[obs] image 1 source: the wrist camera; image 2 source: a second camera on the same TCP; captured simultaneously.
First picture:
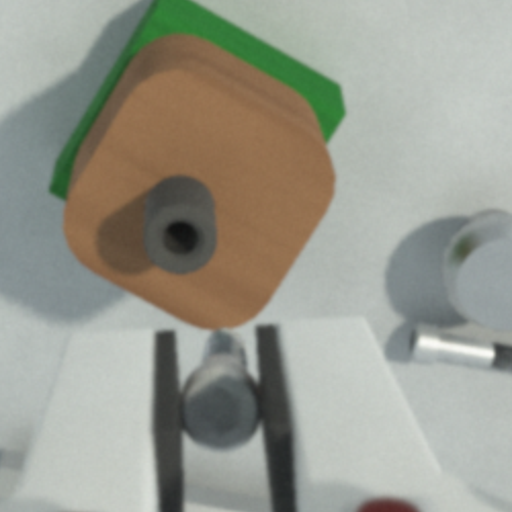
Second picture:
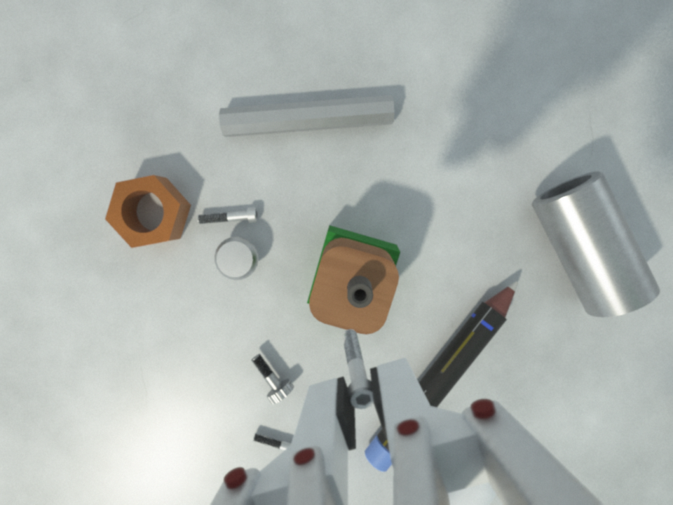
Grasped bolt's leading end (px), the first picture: (225, 348)
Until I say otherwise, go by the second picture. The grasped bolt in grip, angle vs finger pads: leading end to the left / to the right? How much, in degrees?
2.2° left
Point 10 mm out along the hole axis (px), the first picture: (180, 268)
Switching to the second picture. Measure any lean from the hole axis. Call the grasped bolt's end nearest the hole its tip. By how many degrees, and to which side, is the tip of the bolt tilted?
6.1° to the left
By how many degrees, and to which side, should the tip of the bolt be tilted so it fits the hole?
6.1° to the right
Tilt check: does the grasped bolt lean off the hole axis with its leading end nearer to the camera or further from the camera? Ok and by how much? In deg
14.9° nearer
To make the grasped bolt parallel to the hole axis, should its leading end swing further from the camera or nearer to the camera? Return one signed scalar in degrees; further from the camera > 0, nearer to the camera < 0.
+14.9
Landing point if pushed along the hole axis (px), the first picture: (215, 230)
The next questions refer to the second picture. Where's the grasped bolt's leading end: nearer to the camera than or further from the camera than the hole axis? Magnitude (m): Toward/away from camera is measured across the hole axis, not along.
0.002 m further
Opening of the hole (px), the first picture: (180, 240)
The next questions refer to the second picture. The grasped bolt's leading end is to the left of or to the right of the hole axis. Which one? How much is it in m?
0.005 m left
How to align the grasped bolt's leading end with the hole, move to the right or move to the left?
Right
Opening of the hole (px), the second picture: (360, 295)
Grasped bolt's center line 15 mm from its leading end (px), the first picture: (223, 377)
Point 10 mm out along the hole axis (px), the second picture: (361, 303)
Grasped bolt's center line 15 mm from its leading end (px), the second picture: (355, 364)
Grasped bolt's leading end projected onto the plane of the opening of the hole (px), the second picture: (349, 302)
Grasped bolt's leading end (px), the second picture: (349, 334)
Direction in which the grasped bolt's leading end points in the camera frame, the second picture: [-0.10, -0.42, 0.90]
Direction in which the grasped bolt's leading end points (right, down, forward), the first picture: [0.08, 0.09, 0.99]
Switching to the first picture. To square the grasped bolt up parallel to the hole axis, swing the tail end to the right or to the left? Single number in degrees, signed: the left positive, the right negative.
-2.6
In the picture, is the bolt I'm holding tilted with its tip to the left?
No
